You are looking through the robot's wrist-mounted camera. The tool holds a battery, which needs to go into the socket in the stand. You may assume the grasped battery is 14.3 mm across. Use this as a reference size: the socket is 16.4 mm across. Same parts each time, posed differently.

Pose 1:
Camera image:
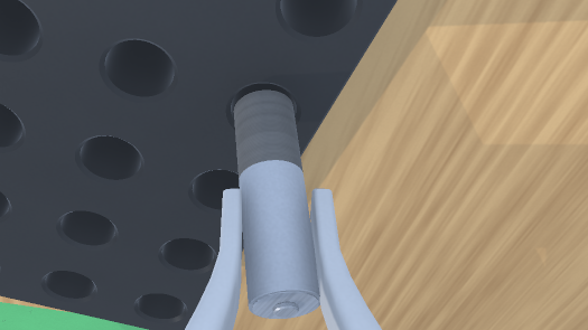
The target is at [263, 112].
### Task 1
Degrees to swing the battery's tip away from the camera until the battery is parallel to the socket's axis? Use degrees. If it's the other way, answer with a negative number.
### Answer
10.7
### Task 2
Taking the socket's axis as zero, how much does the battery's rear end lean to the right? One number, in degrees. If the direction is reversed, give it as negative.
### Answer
6.1
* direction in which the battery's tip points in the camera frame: [-0.08, -0.80, 0.59]
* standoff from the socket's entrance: 3 mm

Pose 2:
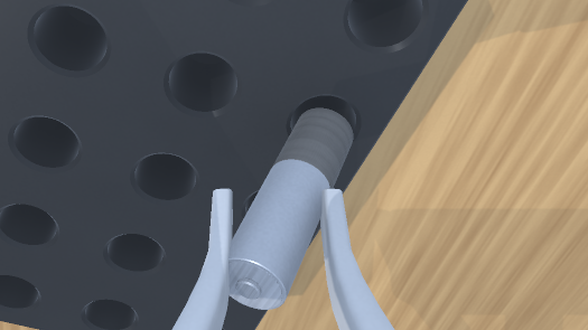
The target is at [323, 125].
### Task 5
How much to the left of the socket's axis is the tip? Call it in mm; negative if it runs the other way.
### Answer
0
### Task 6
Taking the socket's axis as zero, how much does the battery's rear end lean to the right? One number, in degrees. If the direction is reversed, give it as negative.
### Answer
-21.5
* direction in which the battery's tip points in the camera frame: [0.36, -0.61, 0.70]
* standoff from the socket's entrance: 3 mm

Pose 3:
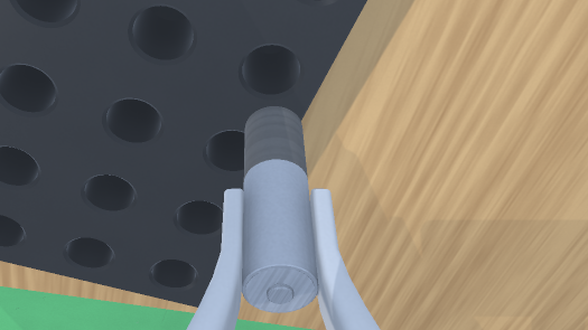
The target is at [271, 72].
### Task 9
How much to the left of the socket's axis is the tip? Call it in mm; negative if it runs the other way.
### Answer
0
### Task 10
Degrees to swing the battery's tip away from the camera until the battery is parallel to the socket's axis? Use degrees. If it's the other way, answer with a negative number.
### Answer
0.0
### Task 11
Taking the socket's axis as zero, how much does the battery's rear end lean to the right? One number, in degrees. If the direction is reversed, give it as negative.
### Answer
0.0
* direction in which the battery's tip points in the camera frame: [0.00, -0.63, 0.77]
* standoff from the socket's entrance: 26 mm

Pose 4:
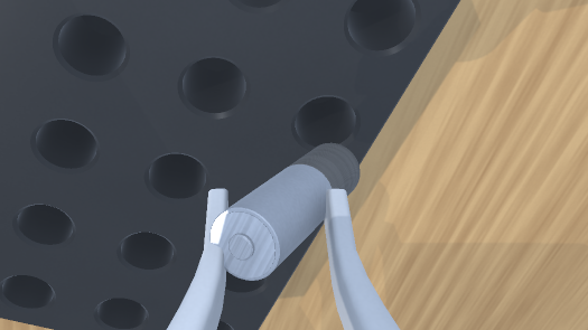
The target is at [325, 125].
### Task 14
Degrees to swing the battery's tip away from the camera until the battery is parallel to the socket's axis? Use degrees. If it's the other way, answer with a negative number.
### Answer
-25.5
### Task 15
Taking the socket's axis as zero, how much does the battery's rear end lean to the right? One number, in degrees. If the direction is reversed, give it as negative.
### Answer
-21.8
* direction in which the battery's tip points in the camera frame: [0.44, -0.25, 0.86]
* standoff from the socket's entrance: 15 mm

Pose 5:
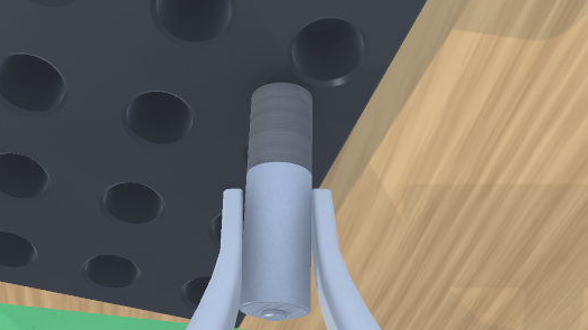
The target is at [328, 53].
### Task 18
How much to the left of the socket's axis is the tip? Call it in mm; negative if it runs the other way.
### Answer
12
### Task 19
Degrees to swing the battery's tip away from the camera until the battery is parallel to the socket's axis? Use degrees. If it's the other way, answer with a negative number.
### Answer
21.4
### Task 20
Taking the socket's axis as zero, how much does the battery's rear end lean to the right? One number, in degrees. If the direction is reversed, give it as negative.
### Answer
-6.1
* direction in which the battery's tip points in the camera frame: [0.05, -0.89, 0.46]
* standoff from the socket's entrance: 3 mm

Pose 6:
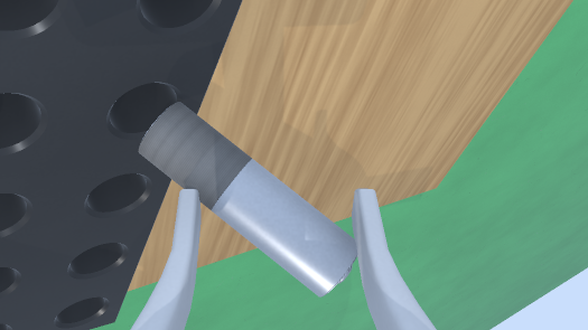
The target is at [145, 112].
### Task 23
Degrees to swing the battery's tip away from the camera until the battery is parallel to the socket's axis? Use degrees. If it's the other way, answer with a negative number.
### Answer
24.0
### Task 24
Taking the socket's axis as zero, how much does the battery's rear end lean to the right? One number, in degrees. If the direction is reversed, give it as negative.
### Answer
24.1
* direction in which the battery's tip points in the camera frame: [-0.78, -0.62, 0.05]
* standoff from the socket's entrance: 9 mm
